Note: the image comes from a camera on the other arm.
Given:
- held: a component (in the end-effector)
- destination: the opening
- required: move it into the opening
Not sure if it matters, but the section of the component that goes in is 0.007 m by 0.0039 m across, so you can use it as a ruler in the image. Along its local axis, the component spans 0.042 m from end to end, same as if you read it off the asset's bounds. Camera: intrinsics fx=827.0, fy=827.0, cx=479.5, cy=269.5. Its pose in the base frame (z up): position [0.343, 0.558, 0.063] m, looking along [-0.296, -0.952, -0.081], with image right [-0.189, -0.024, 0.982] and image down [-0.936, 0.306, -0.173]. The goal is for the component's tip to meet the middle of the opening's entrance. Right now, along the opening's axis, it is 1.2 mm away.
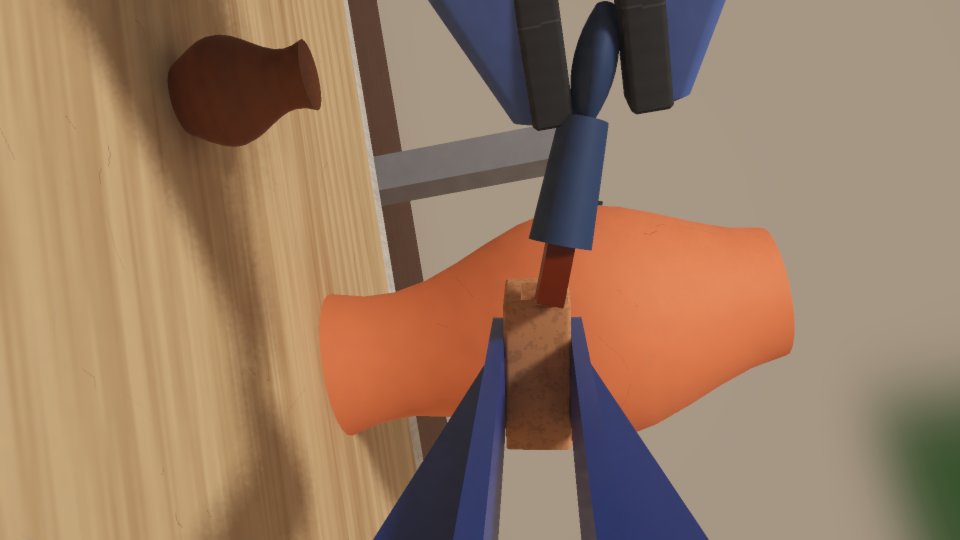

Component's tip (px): [548, 303]
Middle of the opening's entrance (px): [536, 290]
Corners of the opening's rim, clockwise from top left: [521, 282], [551, 282], [553, 299], [520, 299]
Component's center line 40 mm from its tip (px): [601, 24]
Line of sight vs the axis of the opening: 70.7 degrees
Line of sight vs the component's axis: 84.1 degrees
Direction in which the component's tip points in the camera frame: [-0.18, 0.98, 0.08]
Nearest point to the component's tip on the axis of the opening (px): [536, 283]
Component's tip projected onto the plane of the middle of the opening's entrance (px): [548, 311]
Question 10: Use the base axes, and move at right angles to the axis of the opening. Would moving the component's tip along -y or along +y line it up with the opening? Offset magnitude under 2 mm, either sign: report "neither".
-y
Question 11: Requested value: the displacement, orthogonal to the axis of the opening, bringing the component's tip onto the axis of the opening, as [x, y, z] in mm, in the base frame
[0.2, -9.1, -1.3]
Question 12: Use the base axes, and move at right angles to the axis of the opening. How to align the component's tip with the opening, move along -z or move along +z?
-z
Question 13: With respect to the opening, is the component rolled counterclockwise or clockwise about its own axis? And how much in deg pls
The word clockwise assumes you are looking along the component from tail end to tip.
Counterclockwise, 1.0 degrees
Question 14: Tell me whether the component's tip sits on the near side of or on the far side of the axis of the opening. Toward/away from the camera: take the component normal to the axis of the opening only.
Near side
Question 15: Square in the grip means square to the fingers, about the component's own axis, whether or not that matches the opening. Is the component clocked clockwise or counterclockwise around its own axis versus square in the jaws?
Counterclockwise
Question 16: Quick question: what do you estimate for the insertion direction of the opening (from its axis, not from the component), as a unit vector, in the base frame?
[-0.99, 0.00, -0.16]
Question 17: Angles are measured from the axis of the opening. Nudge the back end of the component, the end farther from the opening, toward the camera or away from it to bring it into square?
Toward the camera
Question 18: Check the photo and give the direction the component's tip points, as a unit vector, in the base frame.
[-0.91, 0.23, -0.35]
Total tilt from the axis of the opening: 18.0 degrees
